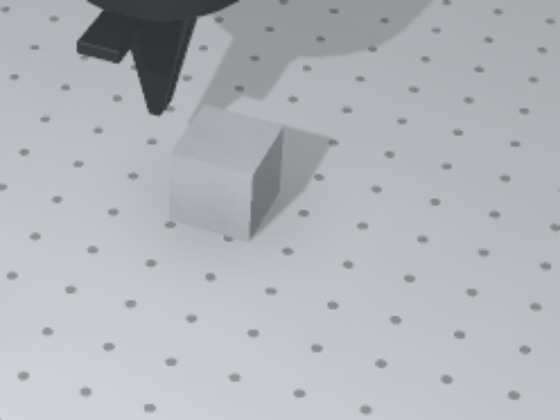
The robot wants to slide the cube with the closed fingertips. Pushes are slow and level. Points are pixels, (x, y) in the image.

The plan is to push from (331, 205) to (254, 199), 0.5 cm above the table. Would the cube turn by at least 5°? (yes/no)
no

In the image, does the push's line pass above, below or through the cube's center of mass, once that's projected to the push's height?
Through it

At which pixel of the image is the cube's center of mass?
(226, 172)

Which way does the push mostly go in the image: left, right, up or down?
left
